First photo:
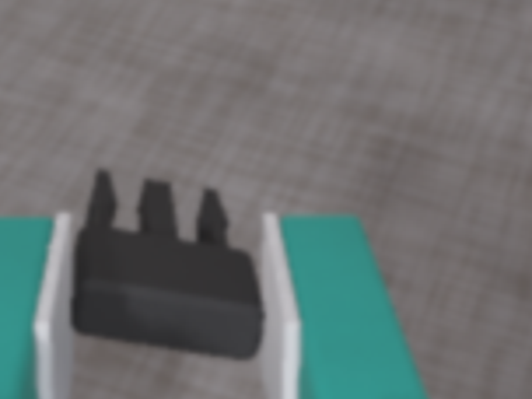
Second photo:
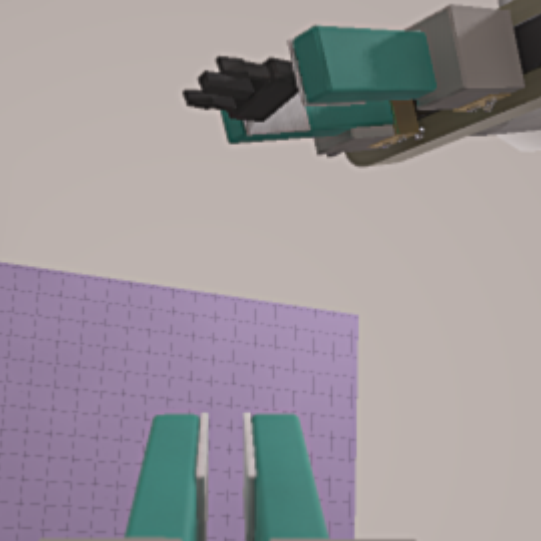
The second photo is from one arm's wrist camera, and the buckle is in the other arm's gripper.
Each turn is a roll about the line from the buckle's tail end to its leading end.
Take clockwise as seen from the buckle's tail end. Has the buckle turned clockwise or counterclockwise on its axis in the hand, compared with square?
clockwise
